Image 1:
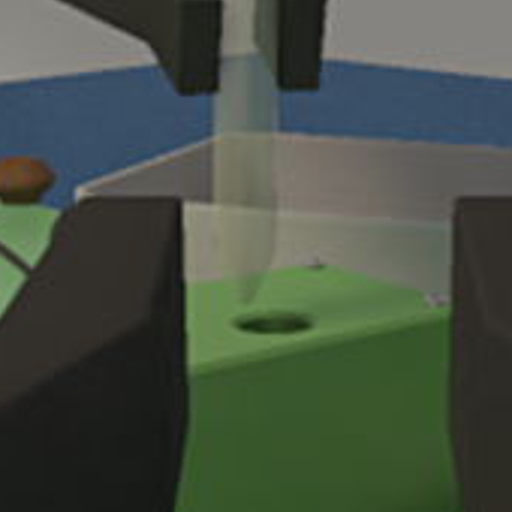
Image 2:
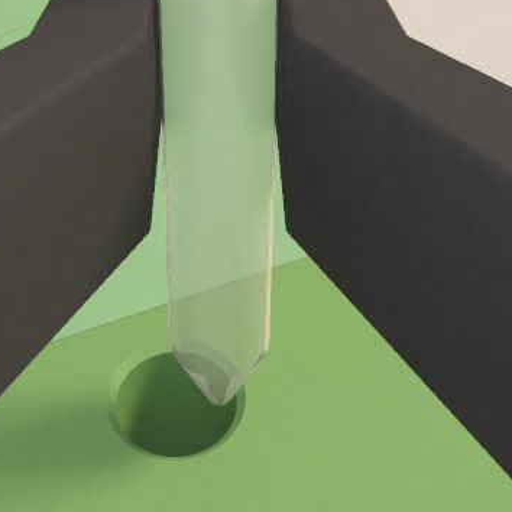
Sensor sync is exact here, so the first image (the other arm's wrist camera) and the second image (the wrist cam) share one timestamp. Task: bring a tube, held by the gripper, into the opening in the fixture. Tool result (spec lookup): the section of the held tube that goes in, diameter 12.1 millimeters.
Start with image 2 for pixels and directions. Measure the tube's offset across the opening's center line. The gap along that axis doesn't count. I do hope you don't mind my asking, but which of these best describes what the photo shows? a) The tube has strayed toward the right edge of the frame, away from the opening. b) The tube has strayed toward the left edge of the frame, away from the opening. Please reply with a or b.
a
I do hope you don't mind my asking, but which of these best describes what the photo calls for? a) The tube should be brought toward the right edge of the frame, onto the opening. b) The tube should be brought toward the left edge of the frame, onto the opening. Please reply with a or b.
b
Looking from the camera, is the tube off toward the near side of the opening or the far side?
Near side
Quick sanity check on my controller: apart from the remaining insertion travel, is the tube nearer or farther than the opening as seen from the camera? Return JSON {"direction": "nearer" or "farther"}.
{"direction": "nearer"}
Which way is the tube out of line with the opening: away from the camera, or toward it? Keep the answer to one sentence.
It is out of line toward the camera.
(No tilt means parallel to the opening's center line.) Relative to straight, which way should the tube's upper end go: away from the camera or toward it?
Its upper end should go toward the camera.
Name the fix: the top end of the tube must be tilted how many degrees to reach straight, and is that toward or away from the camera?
3.6 degrees toward the camera
